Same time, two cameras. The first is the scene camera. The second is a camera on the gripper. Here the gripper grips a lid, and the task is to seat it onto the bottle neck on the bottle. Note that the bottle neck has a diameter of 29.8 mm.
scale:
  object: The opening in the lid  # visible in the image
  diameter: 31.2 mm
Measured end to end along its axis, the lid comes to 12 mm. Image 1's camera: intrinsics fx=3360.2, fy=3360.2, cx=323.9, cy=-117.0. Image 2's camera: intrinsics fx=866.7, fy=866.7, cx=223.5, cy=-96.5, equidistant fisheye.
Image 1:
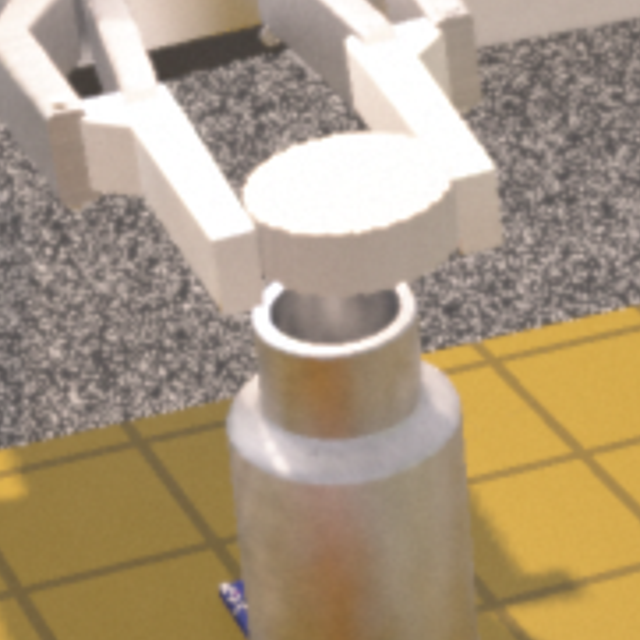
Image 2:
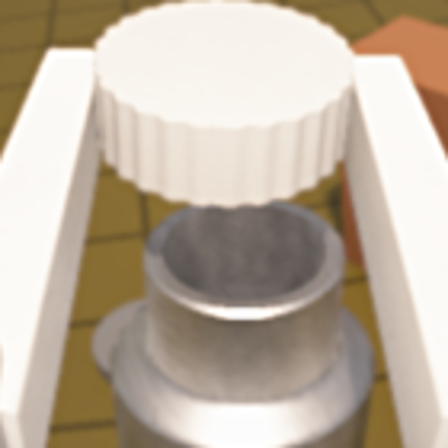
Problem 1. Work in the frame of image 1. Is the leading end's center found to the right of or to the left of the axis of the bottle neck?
right
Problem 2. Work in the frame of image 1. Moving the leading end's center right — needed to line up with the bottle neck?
no
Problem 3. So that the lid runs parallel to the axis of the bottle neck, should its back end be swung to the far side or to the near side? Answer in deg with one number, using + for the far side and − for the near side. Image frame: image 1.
-4
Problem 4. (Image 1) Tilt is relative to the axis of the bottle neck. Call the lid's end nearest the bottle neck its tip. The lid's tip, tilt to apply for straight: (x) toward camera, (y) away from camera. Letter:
y
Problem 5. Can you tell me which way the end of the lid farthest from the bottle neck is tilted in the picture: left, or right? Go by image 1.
Left
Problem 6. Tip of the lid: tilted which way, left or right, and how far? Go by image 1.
3° to the right
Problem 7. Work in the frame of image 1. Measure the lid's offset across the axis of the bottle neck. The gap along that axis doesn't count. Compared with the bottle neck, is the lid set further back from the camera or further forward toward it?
Further forward
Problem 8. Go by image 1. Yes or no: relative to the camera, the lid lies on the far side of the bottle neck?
No
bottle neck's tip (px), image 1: (334, 308)
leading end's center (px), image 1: (356, 244)
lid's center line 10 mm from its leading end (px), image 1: (349, 193)
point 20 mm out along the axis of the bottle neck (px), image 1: (325, 212)
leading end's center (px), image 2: (221, 128)
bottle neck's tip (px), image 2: (244, 248)
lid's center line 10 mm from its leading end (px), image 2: (223, 70)
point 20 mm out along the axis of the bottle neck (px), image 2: (245, 133)
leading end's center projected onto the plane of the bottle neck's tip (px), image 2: (222, 221)
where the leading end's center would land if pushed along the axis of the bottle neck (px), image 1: (363, 324)
